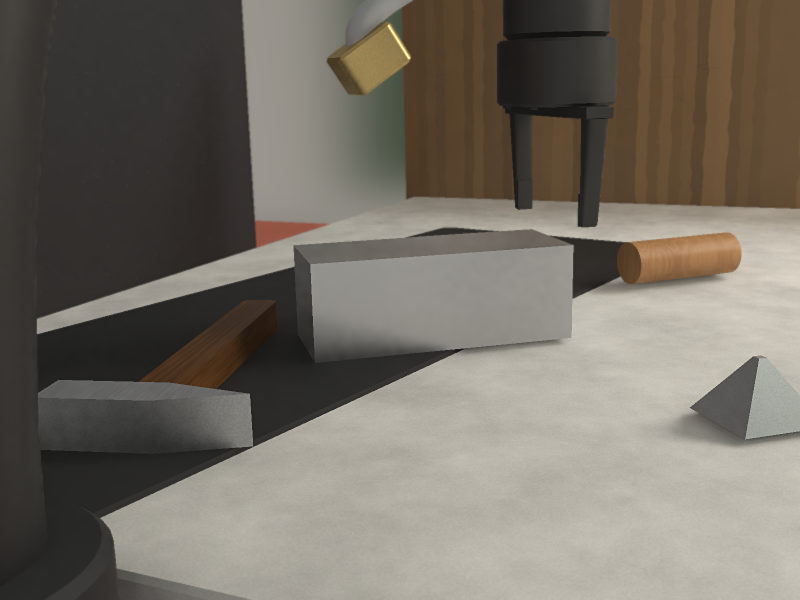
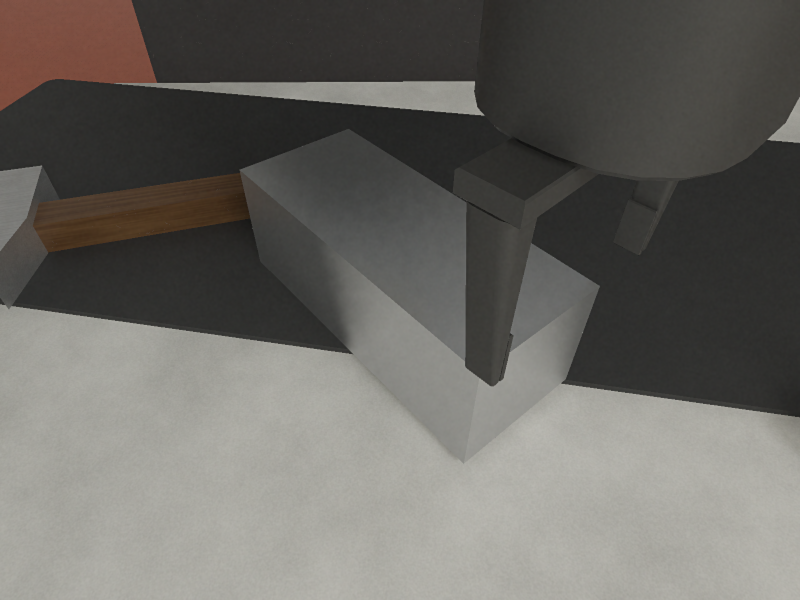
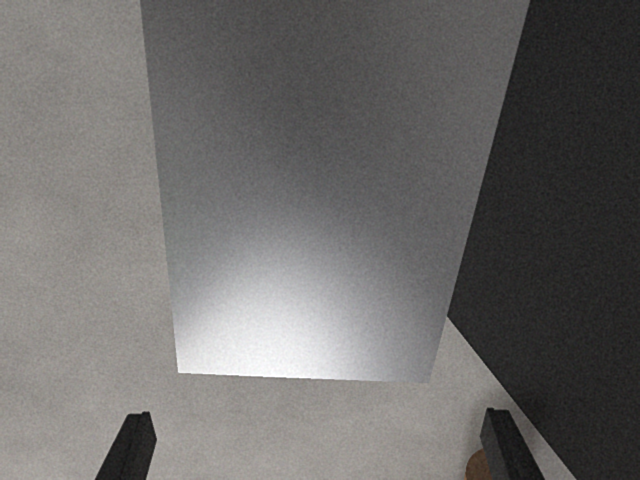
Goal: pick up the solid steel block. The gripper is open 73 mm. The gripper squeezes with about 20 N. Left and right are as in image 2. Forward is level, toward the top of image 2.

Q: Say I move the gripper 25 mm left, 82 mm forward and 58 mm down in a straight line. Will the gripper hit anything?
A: Yes.
